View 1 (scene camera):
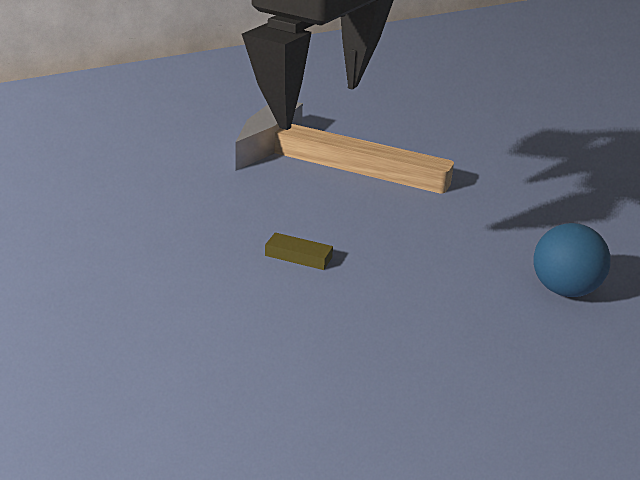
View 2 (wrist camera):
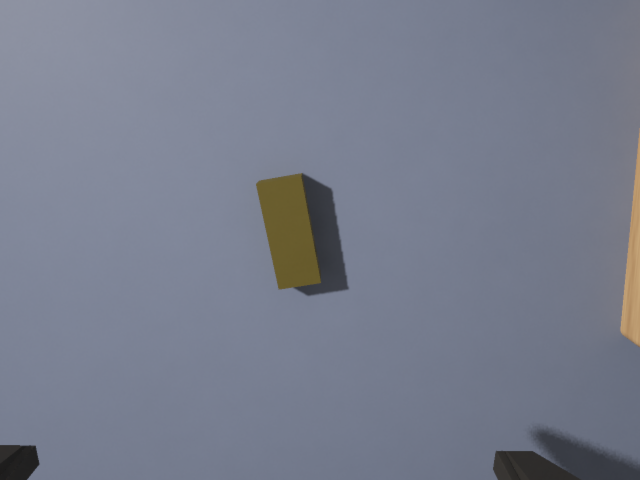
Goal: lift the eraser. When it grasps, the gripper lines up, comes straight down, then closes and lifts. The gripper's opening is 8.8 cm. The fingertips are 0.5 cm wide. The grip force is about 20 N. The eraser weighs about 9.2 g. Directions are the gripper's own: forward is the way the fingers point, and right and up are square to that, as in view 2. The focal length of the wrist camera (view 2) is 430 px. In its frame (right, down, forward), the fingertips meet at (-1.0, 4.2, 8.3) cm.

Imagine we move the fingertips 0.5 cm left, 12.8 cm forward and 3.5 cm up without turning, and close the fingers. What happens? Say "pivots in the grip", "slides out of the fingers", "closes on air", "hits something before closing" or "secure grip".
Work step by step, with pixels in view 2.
Open fingertips: (191, 178) and (384, 181)
Their height above the table: 0.4 cm
Way in: clear.
The fingers overlap it by 0.7 cm from their tips.
Width at the pads: 2.0 cm
Once gripped, the pads press on it head-on.
Weight: about 9.2 g
Center of mass: (290, 232), 2.5 cm horizontally from the middle of where it's gripped
The pads can hold that.
Answer: secure grip

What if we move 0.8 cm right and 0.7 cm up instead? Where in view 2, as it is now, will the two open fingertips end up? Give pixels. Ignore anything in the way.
(76, 425) and (540, 430)

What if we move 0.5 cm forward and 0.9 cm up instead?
(45, 396) and (490, 401)
